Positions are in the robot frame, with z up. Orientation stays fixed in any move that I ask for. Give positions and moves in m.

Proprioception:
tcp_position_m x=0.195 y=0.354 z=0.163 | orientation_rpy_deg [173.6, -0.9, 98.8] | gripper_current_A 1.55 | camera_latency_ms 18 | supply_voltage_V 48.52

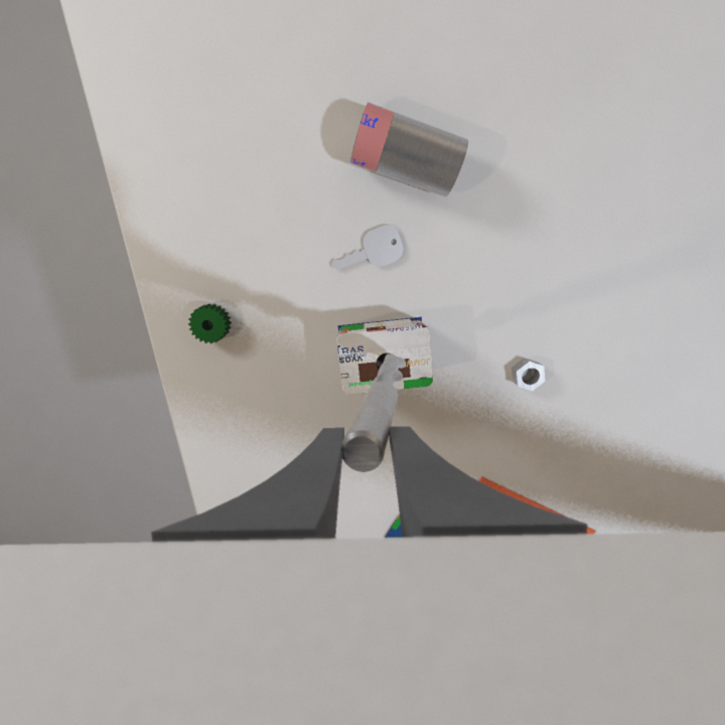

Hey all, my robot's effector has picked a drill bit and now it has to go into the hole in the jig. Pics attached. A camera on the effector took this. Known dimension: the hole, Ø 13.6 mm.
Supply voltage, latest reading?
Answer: 48.52 V

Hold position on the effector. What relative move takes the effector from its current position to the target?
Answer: x=0.000 y=0.000 z=0.000
